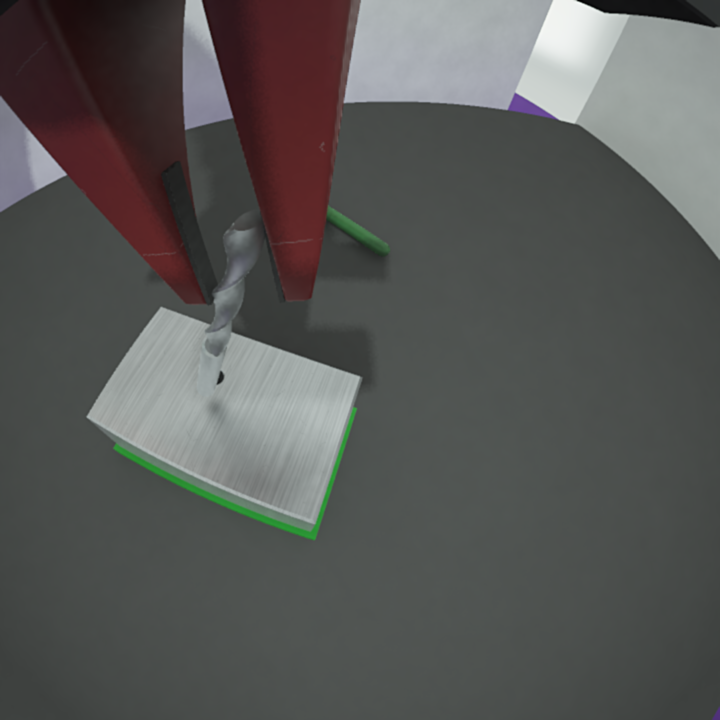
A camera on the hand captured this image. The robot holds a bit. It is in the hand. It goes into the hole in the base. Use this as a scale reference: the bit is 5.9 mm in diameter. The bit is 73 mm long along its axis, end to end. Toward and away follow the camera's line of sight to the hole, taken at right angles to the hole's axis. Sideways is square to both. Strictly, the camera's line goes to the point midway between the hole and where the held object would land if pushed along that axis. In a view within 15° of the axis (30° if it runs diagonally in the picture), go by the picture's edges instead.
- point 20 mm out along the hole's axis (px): (203, 342)
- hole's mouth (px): (214, 376)
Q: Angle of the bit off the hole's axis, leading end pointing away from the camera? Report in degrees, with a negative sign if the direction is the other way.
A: 16
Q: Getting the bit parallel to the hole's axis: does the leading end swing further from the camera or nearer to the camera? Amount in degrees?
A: nearer, 16 degrees
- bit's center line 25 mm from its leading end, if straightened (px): (187, 341)
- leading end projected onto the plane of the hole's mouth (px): (209, 397)
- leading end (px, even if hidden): (205, 388)
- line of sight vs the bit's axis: 18 degrees
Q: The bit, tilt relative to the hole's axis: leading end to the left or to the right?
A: left
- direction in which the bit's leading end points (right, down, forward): [-0.47, 0.38, 0.79]
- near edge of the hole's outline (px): (217, 384)
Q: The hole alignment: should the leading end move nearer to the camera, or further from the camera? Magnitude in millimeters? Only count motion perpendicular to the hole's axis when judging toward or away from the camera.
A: further, 6.8 mm
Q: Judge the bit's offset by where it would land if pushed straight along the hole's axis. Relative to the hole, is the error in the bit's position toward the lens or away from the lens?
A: Toward the lens
